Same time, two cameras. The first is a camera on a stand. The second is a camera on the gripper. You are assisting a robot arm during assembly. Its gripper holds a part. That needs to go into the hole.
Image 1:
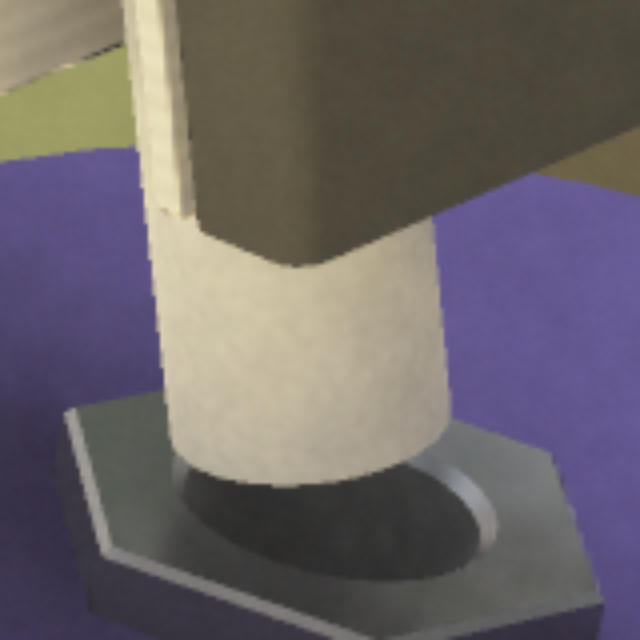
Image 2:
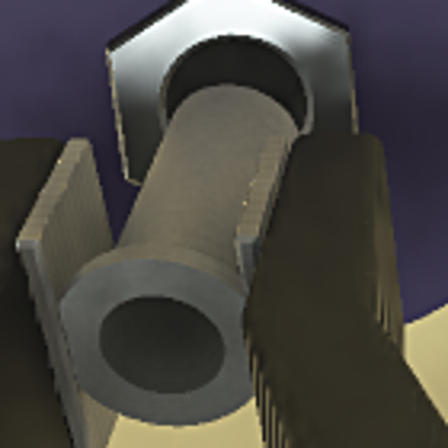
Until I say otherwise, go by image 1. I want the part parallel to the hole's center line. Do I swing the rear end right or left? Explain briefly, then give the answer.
Tip at (310, 422)
10 mm back along its center line: (288, 209)
If it were straight, that would be at (353, 215)
The difference has a component of 65.2 px left
At about 23.75 px/mm, that's 65.2 / 23.75 = 2.7 mm
Its rear end leans asin(2.7 / 10) = 16° that way, so its tip points right
Final answer: right
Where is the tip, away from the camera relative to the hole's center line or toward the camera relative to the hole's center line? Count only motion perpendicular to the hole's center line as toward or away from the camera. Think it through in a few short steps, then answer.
Image 1: tip at (310, 422), hole at (334, 498)
Image 2: tip at (235, 142), hole at (237, 108)
Let g be the gap along the axis, d the offset away from image 1's camera, and s the offset to the right in image 1
s ≈ -1.7 mm
In image 1 it looks 2.9 mm out along the axis: 0.89 g + 0.46 d = 2.9
In image 2 it looks -0.1 mm across the axis (right is positive): -0.8 d + 0.6 s = -0.1
Solving: g = 3.9 mm, d = -1.2 mm
Final answer: toward
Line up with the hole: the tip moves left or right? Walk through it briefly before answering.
Tip at (310, 422), hole at (334, 498)
Gap along the axis ≈ 3.9 mm
Pushed straight in, it lands at (293, 502)
Its miss has a component of 39.2 px left
Scale that way ≈ 23.34 px/mm
Offset = 39.2 / 23.34 = 1.7 mm
Final answer: right
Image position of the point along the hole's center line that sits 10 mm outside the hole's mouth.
(378, 293)
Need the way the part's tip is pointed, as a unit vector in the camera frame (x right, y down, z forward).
[0.08, 0.88, 0.47]
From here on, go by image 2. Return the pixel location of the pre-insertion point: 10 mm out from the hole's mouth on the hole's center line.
(236, 142)
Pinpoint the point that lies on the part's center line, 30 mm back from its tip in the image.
(163, 342)
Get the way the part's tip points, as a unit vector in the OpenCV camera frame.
[-0.02, -0.57, 0.82]
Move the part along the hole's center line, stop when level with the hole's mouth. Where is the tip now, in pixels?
(235, 128)
